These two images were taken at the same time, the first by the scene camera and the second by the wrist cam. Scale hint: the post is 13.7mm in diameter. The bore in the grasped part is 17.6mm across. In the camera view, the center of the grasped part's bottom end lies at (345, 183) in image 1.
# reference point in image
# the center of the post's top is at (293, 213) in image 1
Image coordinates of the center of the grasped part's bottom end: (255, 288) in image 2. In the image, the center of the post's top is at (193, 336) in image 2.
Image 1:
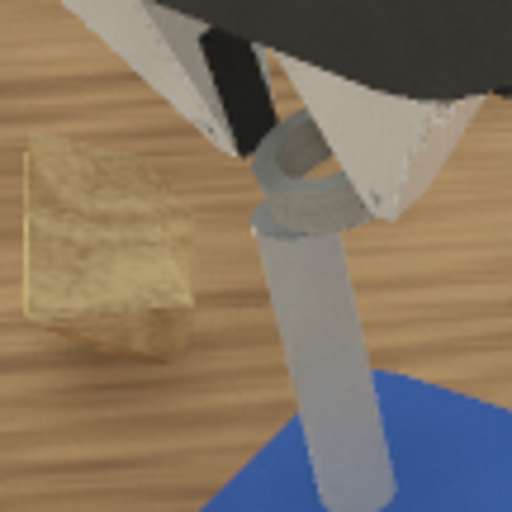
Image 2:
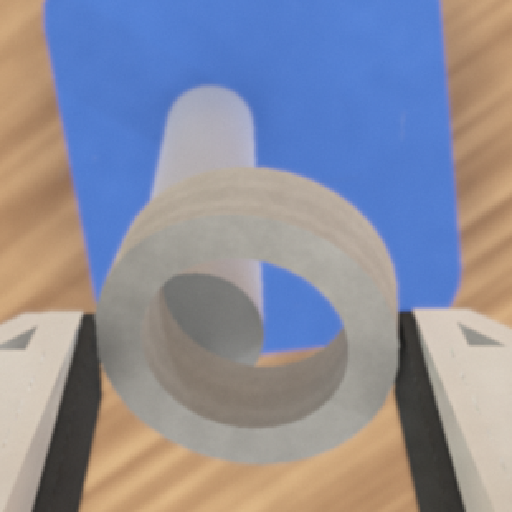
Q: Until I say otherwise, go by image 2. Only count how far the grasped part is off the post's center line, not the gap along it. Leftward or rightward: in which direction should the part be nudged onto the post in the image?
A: Leftward
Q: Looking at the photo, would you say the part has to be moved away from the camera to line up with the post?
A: Yes
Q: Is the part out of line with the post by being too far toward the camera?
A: Yes
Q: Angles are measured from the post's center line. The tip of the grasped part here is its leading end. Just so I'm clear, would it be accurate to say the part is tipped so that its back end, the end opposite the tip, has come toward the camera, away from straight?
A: No
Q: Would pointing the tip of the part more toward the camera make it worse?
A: Yes
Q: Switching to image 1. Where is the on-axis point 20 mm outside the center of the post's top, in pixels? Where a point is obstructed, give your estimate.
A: (269, 110)
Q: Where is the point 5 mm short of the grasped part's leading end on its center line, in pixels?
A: (334, 159)
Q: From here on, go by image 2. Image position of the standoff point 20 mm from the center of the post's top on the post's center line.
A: (182, 478)
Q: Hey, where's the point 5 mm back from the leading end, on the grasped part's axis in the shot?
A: (248, 323)
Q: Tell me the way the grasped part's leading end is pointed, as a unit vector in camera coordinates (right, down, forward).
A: [0.12, -0.37, 0.92]
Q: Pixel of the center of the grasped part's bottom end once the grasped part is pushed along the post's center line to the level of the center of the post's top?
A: (254, 268)
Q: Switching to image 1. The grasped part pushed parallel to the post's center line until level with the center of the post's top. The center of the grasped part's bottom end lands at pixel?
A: (349, 203)
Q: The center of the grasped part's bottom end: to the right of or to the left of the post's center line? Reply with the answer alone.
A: right
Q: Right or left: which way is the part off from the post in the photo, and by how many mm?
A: Right, 9.3 mm
